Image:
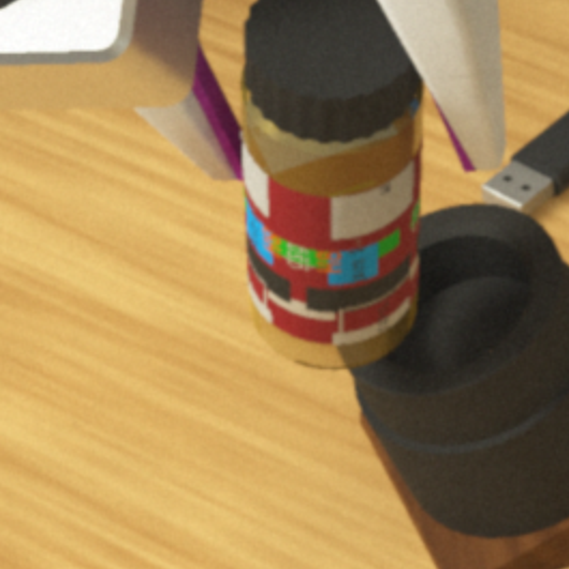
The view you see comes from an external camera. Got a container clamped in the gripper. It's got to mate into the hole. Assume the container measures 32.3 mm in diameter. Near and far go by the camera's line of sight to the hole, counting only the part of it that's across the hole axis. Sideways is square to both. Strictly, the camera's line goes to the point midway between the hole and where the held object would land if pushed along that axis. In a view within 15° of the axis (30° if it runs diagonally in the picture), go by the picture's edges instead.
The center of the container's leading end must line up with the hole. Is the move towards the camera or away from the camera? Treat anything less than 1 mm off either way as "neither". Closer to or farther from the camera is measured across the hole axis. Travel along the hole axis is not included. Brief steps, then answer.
Leading end at (332, 305), hole at (445, 296)
Gap along the axis ≈ 18.6 mm
Pushed straight in, it lands at (367, 363)
Its miss has a component of 18.8 px towards the camera
Scale that way ≈ 3.67 px/mm
Offset = 18.8 / 3.67 = 5.1 mm
Final answer: Away

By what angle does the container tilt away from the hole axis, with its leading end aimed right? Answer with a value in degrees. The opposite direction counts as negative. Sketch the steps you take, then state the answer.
Leading end at (332, 305)
50 mm back along its center line: (332, 144)
If it were straight, that would be at (232, 137)
The difference has a component of 83.8 px right
At about 5.55 px/mm, that's 83.8 / 5.55 = 15.1 mm
Its tail end leans asin(15.1 / 50) = 18° that way, so its leading end points left
Final answer: -18

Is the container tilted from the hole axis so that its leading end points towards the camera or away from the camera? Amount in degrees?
Away, 13°

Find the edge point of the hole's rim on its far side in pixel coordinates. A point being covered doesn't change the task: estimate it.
(414, 244)

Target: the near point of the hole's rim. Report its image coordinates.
(478, 350)

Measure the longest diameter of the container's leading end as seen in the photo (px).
147 px

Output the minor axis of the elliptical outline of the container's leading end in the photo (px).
120 px

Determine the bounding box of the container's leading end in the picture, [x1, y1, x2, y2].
[259, 246, 406, 367]

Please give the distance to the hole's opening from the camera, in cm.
61.6 cm

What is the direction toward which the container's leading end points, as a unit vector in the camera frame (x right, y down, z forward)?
[-0.01, 0.65, 0.76]
